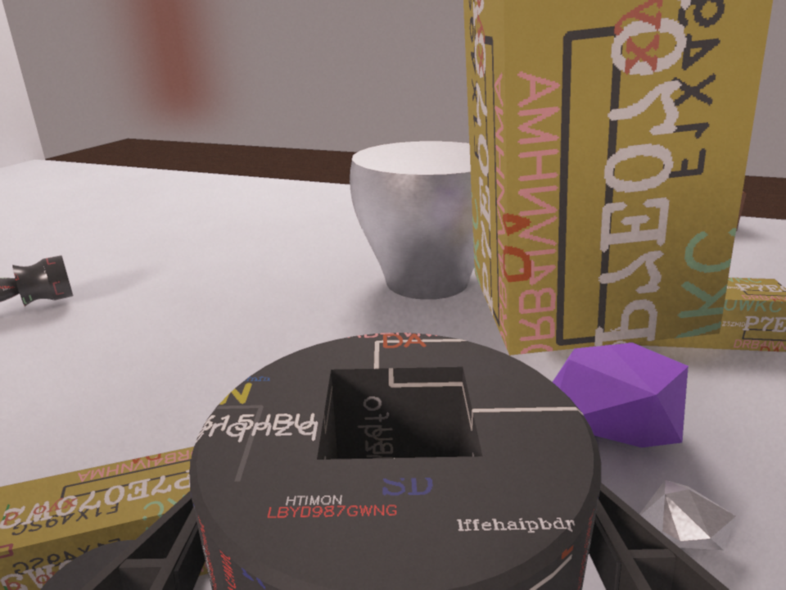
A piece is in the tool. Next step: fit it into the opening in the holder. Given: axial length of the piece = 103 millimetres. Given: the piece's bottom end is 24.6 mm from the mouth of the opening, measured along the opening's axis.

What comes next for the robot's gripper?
Tilt the piece's top 5° right, pivoting on its leading end. Shift the piece 25.3 mm left and 6.6 mm away from the camera. Then push it straight in.
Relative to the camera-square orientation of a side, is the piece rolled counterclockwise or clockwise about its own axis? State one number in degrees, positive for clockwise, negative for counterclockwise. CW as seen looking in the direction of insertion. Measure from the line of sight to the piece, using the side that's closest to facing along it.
-19
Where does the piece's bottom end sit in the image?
(579, 299)
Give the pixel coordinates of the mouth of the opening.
(398, 408)
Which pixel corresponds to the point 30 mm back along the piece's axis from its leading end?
(590, 51)
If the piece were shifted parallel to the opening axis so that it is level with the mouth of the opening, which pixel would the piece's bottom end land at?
(559, 448)
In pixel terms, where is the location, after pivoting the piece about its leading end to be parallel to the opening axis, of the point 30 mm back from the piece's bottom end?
(612, 49)
